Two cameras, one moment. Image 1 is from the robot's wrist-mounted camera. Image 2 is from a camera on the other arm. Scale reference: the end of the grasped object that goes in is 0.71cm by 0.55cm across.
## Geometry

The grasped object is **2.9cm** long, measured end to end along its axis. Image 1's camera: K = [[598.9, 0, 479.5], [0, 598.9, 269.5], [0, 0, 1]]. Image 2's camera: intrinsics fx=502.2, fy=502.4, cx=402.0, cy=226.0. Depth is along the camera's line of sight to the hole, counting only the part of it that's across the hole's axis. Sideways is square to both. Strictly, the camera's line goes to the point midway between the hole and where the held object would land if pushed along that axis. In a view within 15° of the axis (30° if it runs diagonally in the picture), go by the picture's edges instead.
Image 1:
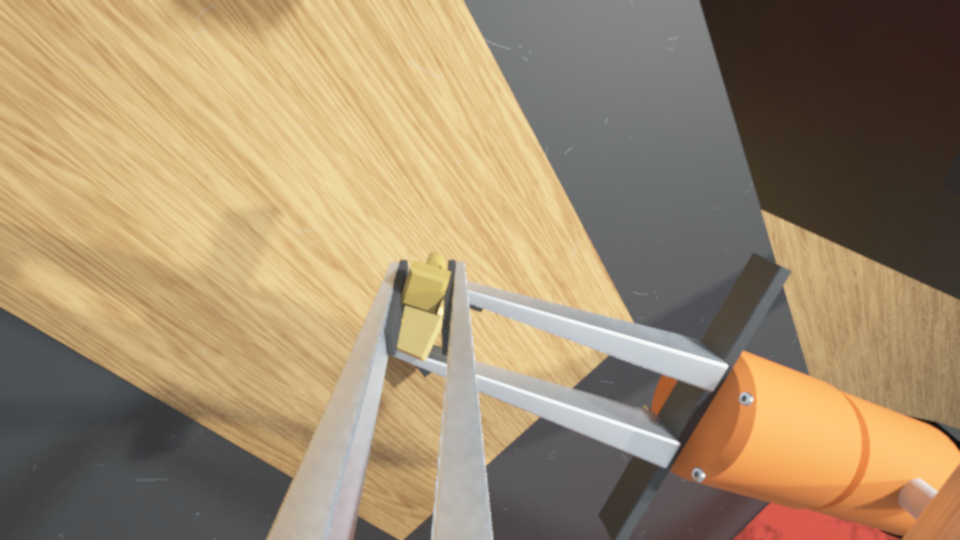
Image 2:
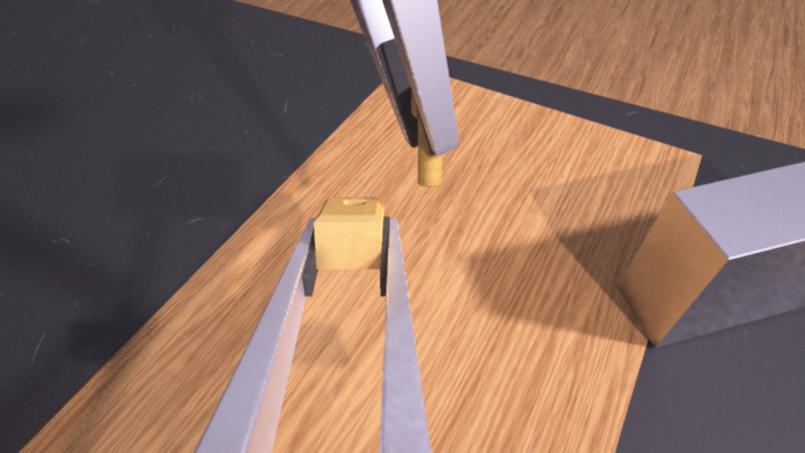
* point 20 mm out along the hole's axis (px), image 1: (380, 339)
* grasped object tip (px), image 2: (429, 184)
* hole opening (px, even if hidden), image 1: (391, 315)

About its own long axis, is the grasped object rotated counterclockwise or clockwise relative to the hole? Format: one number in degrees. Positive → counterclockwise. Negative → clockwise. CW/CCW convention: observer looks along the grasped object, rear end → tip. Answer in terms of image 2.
6

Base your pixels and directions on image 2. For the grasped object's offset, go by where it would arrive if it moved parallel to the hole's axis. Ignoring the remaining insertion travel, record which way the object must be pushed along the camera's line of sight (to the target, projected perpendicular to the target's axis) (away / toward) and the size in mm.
Away, 5.7 mm

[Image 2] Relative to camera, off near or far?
Near
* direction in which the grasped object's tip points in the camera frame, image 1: [0.01, -0.26, 0.97]
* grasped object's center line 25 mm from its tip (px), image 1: (425, 288)
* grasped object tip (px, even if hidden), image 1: (433, 264)
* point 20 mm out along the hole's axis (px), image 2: (353, 136)
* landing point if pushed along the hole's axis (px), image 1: (435, 258)
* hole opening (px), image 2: (355, 201)
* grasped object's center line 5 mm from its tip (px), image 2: (429, 167)
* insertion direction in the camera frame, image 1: [0.01, -0.26, 0.97]
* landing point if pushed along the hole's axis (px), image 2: (429, 206)
